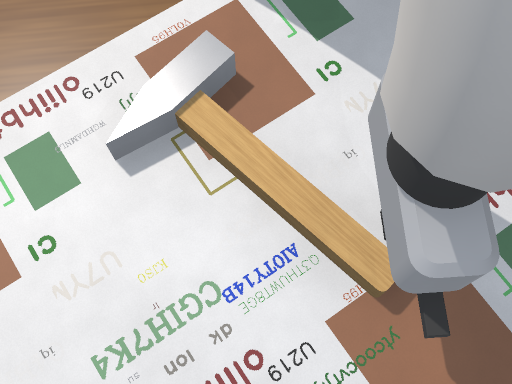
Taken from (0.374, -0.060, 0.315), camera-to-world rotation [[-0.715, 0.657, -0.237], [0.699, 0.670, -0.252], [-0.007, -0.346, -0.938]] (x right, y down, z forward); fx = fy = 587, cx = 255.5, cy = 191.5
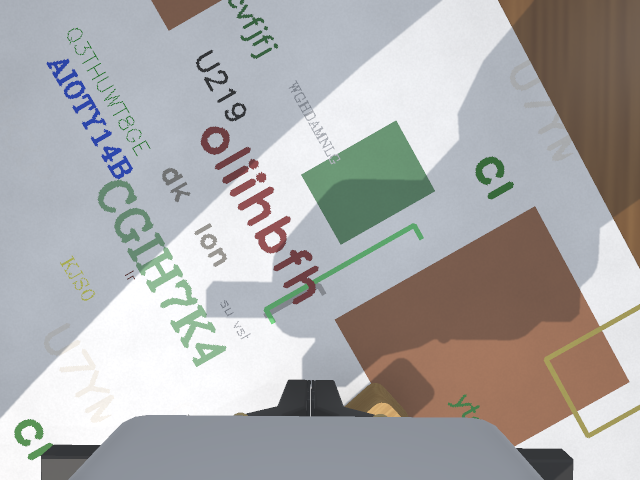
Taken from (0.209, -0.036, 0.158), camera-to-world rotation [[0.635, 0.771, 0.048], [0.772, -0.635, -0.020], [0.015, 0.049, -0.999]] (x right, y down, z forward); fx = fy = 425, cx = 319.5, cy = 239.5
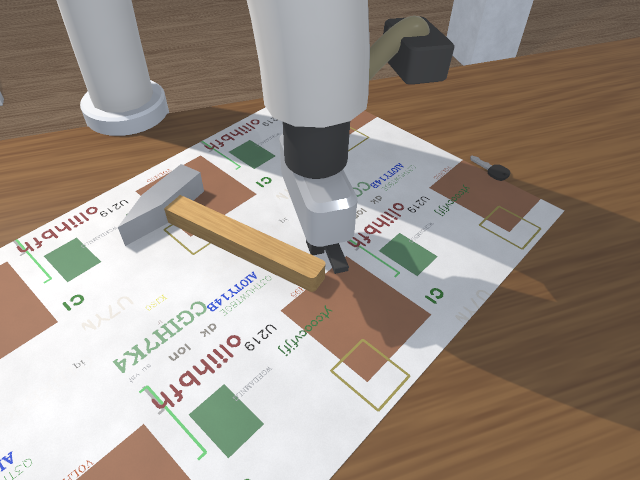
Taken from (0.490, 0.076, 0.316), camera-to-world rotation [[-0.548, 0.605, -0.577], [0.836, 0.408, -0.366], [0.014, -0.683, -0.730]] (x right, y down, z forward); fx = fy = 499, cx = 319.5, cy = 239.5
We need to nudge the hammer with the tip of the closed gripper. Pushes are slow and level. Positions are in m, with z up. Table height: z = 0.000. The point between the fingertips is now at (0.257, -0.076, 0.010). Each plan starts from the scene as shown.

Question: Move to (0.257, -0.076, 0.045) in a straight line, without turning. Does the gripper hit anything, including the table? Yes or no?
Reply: No

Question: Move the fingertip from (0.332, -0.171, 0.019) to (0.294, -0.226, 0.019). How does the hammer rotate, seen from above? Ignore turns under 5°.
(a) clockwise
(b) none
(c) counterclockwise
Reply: a

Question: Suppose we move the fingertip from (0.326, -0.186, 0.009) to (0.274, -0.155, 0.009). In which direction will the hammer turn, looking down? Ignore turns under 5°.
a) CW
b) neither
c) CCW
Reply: c

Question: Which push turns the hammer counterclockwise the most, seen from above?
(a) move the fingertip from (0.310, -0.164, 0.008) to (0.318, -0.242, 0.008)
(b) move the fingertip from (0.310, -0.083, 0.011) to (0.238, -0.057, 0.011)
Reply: (b)

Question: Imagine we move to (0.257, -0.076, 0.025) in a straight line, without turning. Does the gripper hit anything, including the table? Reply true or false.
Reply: false

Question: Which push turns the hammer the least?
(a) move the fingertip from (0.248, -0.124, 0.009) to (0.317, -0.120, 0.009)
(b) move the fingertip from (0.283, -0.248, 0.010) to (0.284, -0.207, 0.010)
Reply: (b)

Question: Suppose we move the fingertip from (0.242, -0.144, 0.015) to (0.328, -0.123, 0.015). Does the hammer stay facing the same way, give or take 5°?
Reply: No
